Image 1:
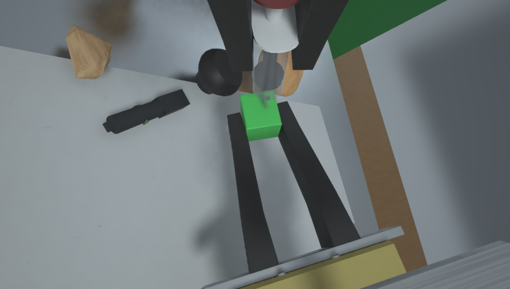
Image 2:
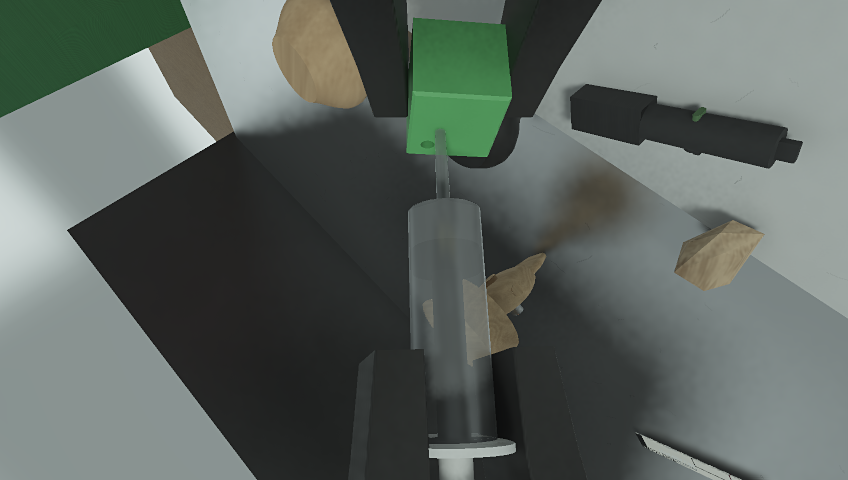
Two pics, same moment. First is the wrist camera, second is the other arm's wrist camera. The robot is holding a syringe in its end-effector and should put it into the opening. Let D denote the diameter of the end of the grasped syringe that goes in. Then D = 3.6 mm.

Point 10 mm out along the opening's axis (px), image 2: [427, 175]
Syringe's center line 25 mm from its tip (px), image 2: [444, 217]
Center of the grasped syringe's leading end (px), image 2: [440, 131]
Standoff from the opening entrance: 0.2 mm
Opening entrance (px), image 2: [427, 144]
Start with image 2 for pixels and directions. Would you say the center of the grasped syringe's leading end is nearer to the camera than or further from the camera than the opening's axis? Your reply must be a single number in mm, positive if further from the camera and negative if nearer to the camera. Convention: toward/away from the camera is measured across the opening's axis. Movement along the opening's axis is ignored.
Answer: -6.4
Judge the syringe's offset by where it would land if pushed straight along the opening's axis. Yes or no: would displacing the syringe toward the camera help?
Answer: No
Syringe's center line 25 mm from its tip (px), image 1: [267, 86]
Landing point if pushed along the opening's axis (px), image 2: [440, 130]
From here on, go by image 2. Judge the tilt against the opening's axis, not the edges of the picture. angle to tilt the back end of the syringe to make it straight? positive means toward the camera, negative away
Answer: +3°
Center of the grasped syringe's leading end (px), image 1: [265, 106]
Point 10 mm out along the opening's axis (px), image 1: [269, 90]
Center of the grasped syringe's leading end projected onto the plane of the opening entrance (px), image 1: [265, 106]
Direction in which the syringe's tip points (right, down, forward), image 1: [-0.01, 0.37, 0.93]
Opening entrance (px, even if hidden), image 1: [267, 97]
